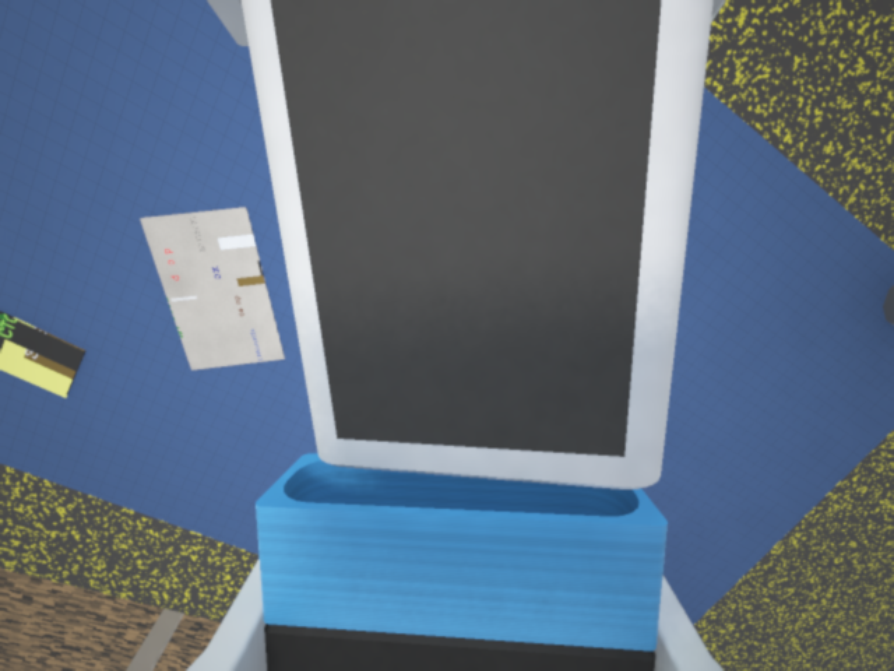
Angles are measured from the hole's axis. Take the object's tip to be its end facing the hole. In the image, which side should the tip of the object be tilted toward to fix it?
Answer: Left

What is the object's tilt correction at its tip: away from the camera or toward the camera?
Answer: The tip needs 9° toward the camera.

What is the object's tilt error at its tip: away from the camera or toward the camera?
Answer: The tip is off by 9° away from the camera.

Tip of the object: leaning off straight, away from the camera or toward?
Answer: Away

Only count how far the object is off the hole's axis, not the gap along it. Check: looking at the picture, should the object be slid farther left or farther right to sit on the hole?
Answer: Farther left

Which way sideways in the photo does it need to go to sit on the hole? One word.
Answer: left

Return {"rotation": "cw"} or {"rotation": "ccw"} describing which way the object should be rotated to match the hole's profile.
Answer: {"rotation": "ccw"}
